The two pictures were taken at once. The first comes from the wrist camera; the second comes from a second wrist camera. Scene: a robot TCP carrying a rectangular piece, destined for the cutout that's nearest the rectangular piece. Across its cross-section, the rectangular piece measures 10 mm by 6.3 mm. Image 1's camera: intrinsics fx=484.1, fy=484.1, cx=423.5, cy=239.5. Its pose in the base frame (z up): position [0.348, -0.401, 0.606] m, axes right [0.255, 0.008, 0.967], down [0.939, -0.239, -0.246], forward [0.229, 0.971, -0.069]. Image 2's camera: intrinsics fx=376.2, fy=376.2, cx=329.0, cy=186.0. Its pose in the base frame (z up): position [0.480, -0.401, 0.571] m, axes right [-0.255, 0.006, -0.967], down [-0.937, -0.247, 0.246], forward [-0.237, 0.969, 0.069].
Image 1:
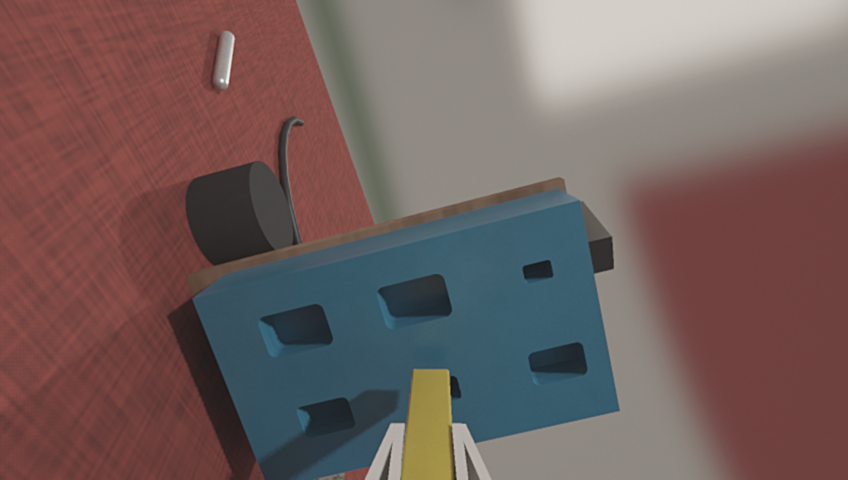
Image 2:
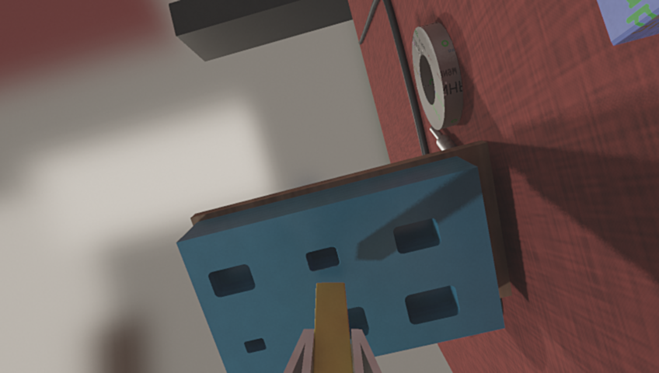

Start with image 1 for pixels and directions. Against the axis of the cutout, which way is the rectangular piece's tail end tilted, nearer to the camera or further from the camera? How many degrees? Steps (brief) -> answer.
If it were straight, the rectangular piece would be seen about 30° from end-on
It's seen about 27° from end-on
Its tail end leans 30 - 27 = 3° nearer to the camera, so its tip points further from the camera
So: 3 degrees nearer

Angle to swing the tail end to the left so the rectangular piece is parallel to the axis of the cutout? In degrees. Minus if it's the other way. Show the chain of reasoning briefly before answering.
Tip at (430, 379)
30 mm back along its center line: (428, 446)
If it were straight, that would be at (431, 453)
The difference has a component of 2.5 px to the left
At about 4.71 px/mm, that's 2.5 / 4.71 = 0.5 mm
Its tail end leans asin(0.5 / 30) = 1° that way, so its tip points to the right
So: -1

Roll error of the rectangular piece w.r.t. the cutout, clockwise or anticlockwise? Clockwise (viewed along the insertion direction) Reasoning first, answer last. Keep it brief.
Across its tip, its midline runs from (412, 379) to (448, 379)
Matched to the cutout, that would run from (412, 383) to (448, 375)
So it's rolled about 15° clockwise
So: Clockwise

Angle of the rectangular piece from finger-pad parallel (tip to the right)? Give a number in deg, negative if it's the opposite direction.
1

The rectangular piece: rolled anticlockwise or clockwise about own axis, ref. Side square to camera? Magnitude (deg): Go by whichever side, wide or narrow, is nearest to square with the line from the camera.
2 degrees anticlockwise

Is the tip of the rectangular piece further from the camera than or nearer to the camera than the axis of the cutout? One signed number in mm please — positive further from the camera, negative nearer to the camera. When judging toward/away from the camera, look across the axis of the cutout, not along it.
-8.2

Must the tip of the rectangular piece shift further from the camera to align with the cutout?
Yes

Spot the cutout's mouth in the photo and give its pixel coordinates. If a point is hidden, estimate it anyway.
(440, 391)

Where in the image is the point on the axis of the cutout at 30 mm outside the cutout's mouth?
(443, 461)

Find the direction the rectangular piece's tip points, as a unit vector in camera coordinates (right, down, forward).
[0.03, -0.19, 0.98]

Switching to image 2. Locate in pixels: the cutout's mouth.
(322, 259)

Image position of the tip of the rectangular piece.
(330, 290)

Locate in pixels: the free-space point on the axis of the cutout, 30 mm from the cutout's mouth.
(320, 304)

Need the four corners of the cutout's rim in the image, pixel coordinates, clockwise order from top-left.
(305, 253), (335, 245), (340, 264), (310, 271)

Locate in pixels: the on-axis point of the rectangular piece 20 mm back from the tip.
(331, 327)

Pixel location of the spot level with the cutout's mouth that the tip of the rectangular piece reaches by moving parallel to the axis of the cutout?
(330, 279)

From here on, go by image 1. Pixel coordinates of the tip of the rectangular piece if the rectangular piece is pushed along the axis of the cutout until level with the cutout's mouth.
(430, 365)

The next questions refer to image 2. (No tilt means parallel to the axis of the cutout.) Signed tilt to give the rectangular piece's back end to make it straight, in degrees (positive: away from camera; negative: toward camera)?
-3°

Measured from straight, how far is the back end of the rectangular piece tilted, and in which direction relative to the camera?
3°, away from the camera
